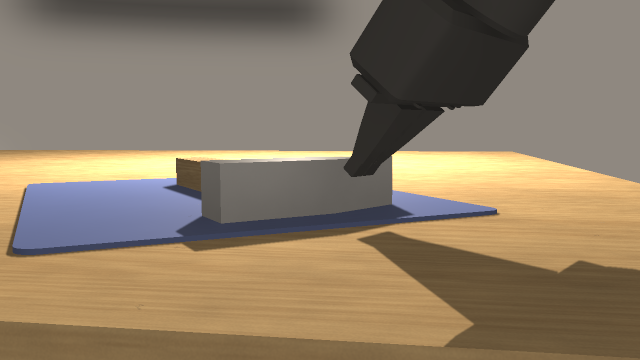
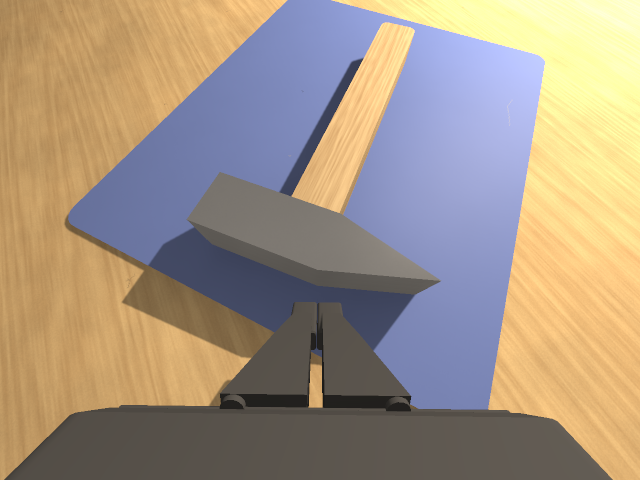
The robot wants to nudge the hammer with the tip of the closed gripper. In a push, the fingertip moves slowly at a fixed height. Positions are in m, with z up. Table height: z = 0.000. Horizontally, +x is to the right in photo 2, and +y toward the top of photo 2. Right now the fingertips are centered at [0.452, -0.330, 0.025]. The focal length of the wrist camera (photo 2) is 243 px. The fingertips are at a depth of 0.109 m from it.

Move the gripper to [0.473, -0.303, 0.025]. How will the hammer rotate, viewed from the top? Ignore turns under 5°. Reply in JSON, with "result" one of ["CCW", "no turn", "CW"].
{"result": "CCW"}
